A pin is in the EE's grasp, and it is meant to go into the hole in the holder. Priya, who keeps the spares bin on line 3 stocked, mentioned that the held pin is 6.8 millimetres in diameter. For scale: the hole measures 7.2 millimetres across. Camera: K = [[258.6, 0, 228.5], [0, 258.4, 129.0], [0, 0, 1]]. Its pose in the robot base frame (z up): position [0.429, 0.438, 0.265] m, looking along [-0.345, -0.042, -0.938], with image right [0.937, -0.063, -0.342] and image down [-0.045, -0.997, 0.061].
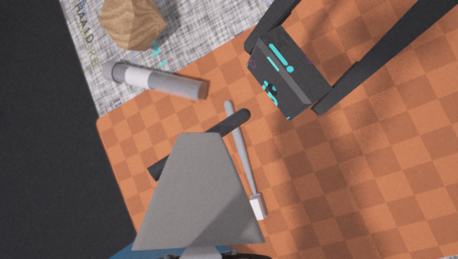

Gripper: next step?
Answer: Swing the pin's rear end 8° away from the camera, pivoting on its tip. Shift the pin 2.7 mm up in the image and 0.6 mm toward the camera. Then push it straight in.

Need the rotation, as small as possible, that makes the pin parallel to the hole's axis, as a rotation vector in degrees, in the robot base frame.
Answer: [4, -6, -1]

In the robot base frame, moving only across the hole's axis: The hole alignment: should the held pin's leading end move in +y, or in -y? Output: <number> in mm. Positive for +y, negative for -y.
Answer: 2.5

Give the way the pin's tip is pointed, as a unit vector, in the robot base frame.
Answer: [0.59, 0.43, -0.68]

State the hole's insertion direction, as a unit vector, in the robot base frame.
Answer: [0.66, 0.47, -0.58]

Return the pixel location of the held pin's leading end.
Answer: [248, 111]

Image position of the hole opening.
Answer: [271, 89]

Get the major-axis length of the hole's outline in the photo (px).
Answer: 14 px

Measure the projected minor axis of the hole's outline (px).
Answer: 7 px

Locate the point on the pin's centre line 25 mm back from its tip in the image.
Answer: [209, 137]

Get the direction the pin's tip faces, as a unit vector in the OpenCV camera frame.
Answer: [0.76, -0.50, 0.42]

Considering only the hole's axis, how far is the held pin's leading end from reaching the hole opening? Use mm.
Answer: 17.1 mm

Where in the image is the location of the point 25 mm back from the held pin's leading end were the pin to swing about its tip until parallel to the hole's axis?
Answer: [208, 139]

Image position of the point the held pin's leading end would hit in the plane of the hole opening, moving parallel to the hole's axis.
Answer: [274, 94]

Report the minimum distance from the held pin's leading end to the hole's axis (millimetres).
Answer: 2.8 mm
